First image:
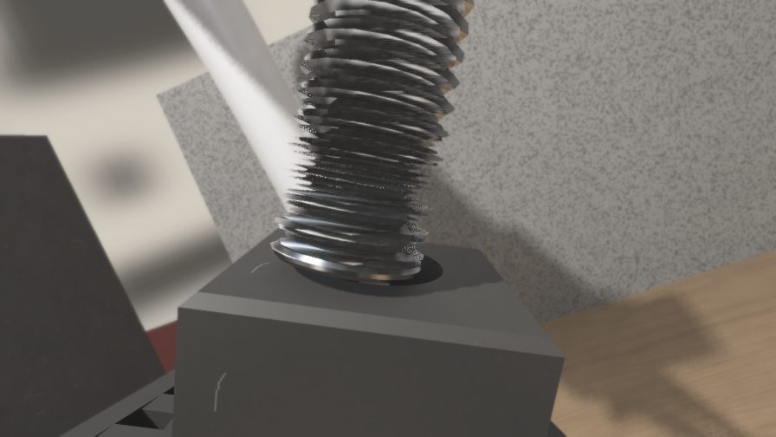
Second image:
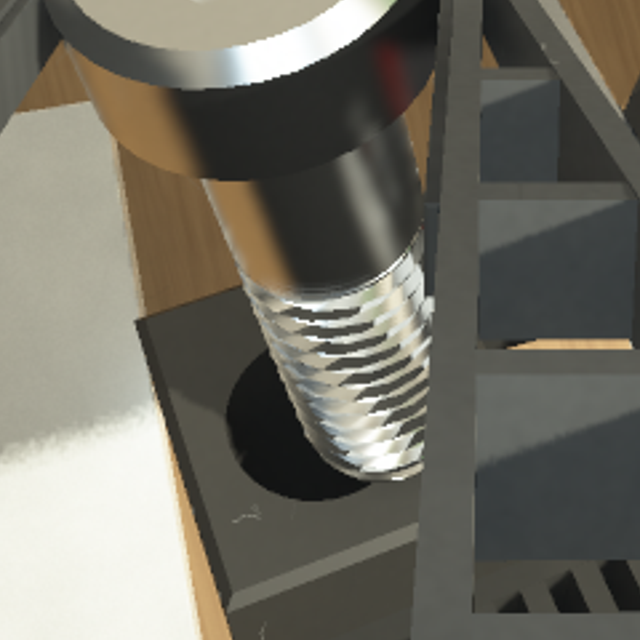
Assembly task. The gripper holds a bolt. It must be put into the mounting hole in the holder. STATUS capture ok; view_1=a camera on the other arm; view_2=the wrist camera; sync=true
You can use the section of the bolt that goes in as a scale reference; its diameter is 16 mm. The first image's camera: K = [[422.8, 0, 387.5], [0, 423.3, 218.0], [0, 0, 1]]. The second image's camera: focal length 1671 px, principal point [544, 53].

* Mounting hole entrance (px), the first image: [370, 258]
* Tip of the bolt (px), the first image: [346, 262]
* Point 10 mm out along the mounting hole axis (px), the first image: [381, 175]
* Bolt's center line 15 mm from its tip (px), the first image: [372, 118]
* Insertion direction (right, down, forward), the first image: [-0.13, 0.97, 0.19]
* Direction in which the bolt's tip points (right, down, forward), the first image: [-0.18, 0.98, 0.08]
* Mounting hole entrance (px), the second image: [320, 413]
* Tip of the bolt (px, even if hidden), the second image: [389, 406]
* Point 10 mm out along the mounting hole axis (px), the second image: [312, 359]
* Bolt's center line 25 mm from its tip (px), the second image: [340, 259]
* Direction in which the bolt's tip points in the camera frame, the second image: [0.09, 0.64, 0.76]
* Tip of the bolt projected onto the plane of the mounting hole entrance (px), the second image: [389, 412]
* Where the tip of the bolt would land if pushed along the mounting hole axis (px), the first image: [345, 271]
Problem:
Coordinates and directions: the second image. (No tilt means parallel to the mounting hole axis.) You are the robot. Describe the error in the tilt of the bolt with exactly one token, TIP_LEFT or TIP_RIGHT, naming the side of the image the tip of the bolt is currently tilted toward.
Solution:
TIP_RIGHT
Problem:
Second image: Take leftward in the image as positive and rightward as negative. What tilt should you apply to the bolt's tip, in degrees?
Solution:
7°
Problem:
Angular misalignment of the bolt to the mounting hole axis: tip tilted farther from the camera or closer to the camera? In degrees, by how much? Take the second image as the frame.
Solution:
1 degree closer
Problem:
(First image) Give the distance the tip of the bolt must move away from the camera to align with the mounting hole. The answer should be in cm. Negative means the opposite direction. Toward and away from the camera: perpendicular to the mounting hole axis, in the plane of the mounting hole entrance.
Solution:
0.6
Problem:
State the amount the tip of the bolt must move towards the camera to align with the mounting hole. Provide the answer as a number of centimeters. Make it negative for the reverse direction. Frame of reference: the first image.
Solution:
-0.6
